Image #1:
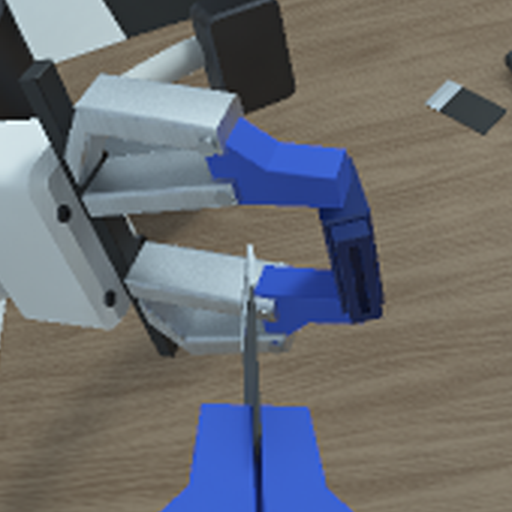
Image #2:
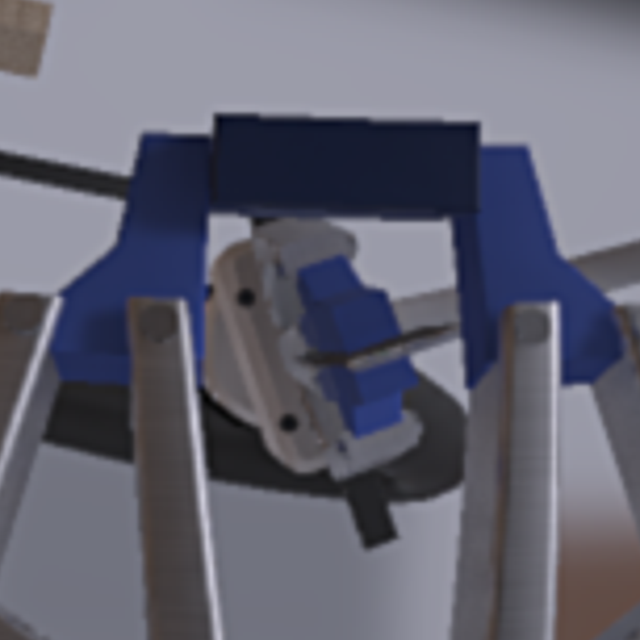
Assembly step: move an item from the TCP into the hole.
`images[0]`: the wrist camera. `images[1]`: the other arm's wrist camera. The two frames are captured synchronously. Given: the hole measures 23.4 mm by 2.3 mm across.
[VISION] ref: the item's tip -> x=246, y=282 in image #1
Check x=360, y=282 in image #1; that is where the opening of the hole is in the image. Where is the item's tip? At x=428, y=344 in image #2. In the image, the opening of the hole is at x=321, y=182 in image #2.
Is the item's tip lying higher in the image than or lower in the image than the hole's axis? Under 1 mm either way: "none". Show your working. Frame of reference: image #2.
Tip at x=428, y=344, hole at x=321, y=182
Gap along the axis ≈ 9.7 mm
Pushed straight in, it lands at x=443, y=349
Its miss has a component of 170.6 px down in the image
Scale that way ≈ 6.9 px/mm
Offset = 170.6 / 6.9 = 24.7 mm
Answer: Lower
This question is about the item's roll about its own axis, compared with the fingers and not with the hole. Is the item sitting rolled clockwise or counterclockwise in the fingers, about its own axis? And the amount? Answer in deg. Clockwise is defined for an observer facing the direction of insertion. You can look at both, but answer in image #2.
3° counterclockwise
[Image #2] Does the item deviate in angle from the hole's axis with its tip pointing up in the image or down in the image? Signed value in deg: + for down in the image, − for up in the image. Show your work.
Tip at x=428, y=344
30 mm back along its center line: x=383, y=345
If it were straight, that would be at x=391, y=333
The difference has a component of 11.3 px down in the image
At about 5.4 px/mm, that's 11.3 / 5.4 = 2.1 mm
Its tail end leans asin(2.1 / 30) = 4° that way, so its tip points up in the image
Answer: -4
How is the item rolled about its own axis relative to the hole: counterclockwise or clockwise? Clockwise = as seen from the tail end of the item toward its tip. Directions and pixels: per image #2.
Clockwise
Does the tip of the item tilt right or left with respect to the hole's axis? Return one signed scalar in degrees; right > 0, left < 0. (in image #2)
3
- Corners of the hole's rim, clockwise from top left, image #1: x=349, y=248, x=358, y=246, x=370, y=313, x=361, y=315
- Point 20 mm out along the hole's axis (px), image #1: x=378, y=348
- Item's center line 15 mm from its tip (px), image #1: x=249, y=341
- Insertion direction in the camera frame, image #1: [-0.06, -0.70, 0.71]
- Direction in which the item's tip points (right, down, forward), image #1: [0.00, -0.75, 0.67]
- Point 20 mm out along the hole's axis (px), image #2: x=306, y=193
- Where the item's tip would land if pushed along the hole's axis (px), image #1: x=242, y=251
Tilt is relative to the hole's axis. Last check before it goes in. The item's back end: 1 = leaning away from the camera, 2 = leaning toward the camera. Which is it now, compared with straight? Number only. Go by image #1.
1
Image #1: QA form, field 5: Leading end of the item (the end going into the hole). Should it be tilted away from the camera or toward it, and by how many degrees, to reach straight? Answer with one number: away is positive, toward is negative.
3°
